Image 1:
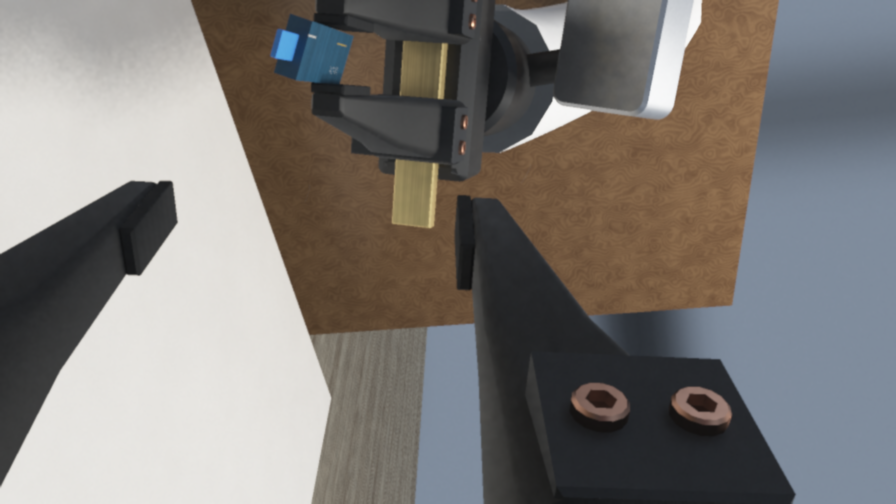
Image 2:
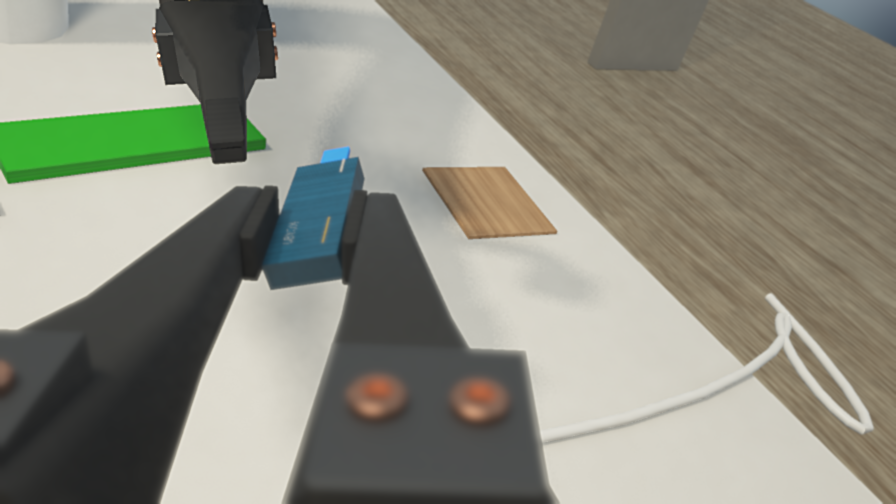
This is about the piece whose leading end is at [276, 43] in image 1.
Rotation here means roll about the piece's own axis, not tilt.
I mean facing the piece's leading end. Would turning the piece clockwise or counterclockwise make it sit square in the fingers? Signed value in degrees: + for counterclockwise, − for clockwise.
+14
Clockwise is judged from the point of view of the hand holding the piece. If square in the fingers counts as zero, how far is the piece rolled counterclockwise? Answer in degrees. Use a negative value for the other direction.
+14
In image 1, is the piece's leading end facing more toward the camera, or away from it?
Toward
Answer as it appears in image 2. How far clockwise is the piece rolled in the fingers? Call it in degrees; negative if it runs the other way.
-14
